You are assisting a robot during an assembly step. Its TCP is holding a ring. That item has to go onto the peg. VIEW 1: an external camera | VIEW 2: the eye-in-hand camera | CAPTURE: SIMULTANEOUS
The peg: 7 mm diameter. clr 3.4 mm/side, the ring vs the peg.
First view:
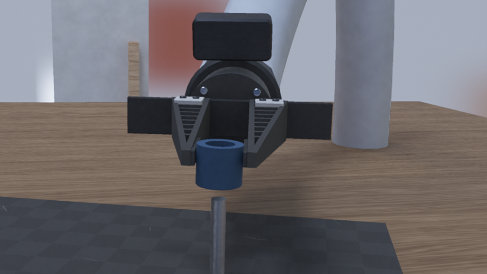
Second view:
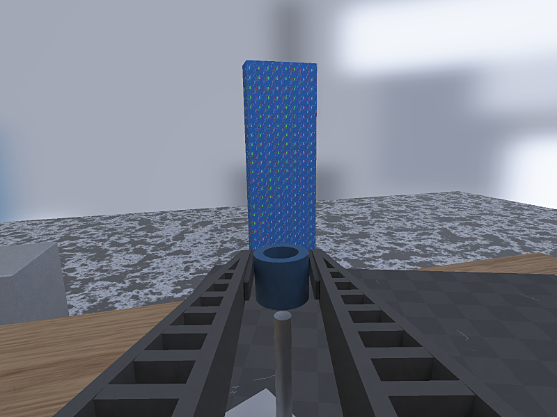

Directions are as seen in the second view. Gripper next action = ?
It's lined up and straight, so push it straight on.

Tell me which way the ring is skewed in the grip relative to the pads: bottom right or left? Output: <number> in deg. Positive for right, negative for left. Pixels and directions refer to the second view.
1

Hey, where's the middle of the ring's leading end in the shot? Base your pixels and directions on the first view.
x=218, y=184

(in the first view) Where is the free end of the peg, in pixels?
x=218, y=198

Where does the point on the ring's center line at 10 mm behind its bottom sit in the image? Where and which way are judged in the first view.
x=219, y=162

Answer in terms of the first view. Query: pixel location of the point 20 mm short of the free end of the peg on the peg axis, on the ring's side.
x=219, y=156

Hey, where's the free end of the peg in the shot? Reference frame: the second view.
x=282, y=315

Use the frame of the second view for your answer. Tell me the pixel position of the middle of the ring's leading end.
x=282, y=296

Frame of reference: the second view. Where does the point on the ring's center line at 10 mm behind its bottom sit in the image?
x=281, y=273

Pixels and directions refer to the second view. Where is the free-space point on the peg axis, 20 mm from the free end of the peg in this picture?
x=282, y=268

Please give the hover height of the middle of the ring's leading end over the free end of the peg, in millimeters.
7.4

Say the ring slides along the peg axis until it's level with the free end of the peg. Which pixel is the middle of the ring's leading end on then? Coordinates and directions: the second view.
x=282, y=313

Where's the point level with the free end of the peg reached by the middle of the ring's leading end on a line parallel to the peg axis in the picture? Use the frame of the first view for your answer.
x=218, y=199
